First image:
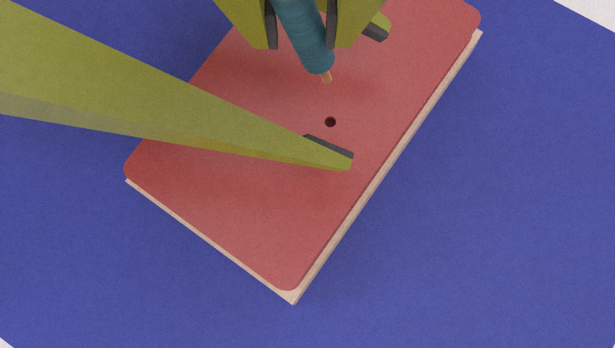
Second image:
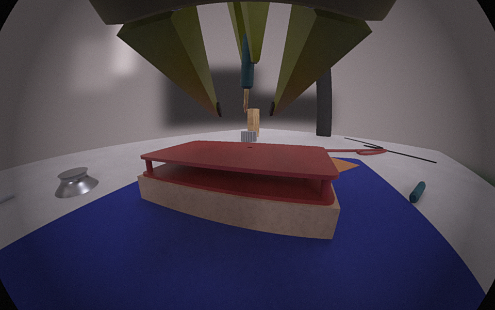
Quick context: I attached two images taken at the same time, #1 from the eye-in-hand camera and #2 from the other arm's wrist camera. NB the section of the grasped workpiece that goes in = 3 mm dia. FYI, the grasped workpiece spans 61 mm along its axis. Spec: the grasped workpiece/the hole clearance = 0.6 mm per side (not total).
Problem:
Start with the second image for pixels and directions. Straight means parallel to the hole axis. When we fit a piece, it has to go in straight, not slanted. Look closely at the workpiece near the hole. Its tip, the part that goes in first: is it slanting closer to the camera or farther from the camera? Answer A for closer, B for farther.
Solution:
B
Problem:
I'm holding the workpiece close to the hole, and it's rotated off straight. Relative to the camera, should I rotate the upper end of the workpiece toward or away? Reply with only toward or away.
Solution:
away
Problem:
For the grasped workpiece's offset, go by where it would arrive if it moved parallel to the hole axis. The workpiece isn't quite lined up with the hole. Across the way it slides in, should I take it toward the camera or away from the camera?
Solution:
away
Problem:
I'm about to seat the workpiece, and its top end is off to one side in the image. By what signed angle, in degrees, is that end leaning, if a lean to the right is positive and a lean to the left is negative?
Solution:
3°
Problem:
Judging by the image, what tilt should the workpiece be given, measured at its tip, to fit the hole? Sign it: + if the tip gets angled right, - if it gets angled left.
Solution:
3°
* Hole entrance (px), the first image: (330, 121)
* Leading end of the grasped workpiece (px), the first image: (329, 84)
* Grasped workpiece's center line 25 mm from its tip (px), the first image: (315, 51)
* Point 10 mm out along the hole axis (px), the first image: (330, 112)
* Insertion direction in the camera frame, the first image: [0.04, 0.22, 0.97]
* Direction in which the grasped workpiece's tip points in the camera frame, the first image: [0.20, 0.21, 0.96]
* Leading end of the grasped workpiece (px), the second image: (245, 113)
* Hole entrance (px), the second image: (249, 147)
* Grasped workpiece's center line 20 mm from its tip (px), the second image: (246, 86)
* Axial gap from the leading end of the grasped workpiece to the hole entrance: 26 mm
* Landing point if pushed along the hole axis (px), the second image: (245, 147)
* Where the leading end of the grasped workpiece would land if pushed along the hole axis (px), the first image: (329, 112)
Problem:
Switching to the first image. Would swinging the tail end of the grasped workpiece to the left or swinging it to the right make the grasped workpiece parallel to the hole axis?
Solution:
Right
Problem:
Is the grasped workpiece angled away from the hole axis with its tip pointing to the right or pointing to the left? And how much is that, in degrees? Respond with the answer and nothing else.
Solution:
9 degrees right
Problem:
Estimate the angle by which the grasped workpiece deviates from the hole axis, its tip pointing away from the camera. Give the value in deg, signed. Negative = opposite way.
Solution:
1
